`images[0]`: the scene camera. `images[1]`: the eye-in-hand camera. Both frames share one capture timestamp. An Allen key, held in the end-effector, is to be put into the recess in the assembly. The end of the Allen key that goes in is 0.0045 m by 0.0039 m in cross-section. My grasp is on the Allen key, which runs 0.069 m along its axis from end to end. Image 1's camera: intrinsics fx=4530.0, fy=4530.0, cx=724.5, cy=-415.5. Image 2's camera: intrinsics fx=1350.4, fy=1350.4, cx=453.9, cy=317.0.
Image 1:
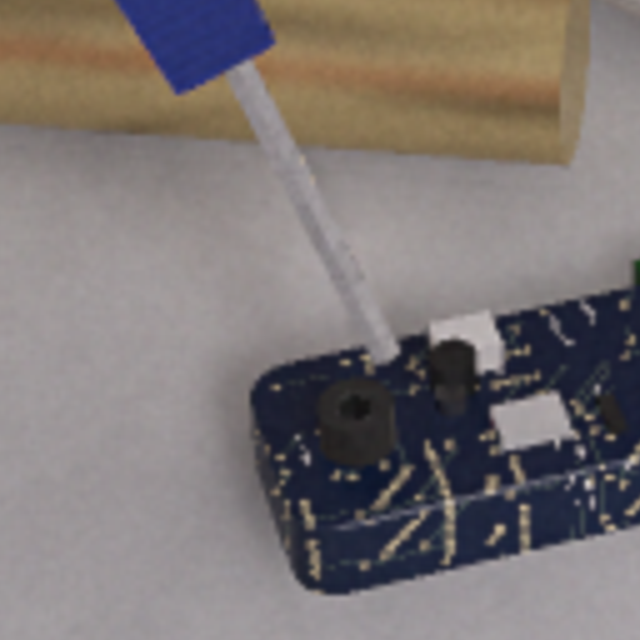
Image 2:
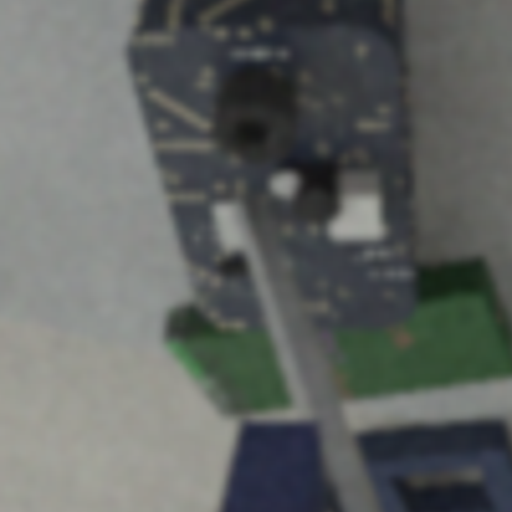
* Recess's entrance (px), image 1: (355, 404)
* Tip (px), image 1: (387, 355)
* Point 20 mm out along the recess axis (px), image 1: (347, 292)
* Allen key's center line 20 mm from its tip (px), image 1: (324, 234)
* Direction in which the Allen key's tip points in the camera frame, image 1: [0.39, 0.86, 0.33]
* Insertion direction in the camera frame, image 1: [0.01, 0.84, 0.54]
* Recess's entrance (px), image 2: (253, 134)
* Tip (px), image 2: (250, 206)
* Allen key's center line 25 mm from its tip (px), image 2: (288, 318)
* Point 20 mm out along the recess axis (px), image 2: (236, 261)
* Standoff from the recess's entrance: 7.7 mm
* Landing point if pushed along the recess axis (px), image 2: (256, 160)
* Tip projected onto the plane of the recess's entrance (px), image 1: (389, 398)
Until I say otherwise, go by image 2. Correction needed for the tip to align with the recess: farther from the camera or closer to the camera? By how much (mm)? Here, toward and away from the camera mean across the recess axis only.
4.6 mm closer
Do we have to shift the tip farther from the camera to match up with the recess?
No
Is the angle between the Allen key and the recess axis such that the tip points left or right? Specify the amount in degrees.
13 degrees left
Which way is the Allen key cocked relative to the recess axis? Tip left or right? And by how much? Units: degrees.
13 degrees left
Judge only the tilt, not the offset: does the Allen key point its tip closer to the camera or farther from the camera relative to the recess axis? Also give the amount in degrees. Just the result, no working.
22 degrees farther
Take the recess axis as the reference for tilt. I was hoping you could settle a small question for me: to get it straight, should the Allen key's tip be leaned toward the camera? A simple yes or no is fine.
Yes
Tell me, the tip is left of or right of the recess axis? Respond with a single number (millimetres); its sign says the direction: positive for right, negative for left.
+0.7
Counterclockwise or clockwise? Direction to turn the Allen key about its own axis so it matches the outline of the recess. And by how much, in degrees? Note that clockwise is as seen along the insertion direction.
Unclear from this view: probably between 4 degrees clockwise and 31 degrees counterclockwise. I'd look again from closer, or from another side.
